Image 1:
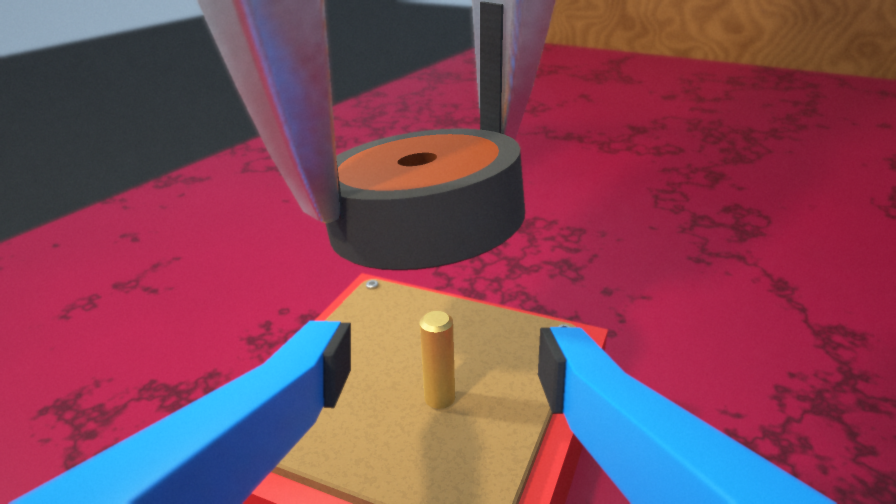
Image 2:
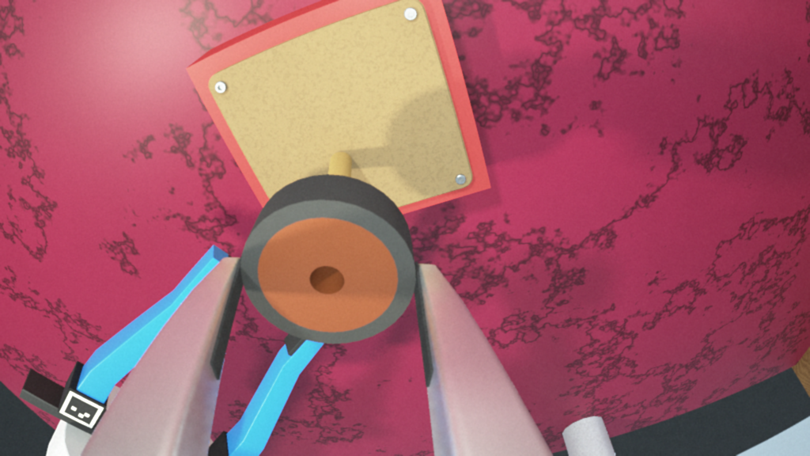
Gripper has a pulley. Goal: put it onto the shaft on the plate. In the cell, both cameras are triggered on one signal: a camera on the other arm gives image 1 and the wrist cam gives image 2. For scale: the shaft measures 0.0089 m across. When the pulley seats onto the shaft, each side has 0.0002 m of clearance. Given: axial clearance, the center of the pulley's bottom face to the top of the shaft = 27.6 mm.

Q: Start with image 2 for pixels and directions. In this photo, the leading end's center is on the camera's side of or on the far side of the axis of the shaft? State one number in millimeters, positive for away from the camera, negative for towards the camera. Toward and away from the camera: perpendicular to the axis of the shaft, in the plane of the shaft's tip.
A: -2
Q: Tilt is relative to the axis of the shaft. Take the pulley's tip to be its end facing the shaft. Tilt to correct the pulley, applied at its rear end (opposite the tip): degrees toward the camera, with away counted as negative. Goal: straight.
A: -7°
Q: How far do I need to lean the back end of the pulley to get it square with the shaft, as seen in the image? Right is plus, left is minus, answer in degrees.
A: 2°
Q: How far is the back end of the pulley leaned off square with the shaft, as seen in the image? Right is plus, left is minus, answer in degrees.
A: -2°
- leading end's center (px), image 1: x=427, y=224
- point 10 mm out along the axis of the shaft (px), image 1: x=434, y=287
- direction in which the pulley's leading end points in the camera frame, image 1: [0.13, 0.88, 0.45]
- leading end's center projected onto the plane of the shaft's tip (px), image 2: x=336, y=196
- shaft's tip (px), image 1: x=436, y=318
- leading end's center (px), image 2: x=332, y=247
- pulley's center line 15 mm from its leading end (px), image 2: x=327, y=277
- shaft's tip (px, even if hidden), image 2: x=337, y=200
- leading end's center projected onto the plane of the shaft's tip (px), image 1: x=432, y=316
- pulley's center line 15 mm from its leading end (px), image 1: x=418, y=165
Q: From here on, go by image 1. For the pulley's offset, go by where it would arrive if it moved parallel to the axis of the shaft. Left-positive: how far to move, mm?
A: -1 mm
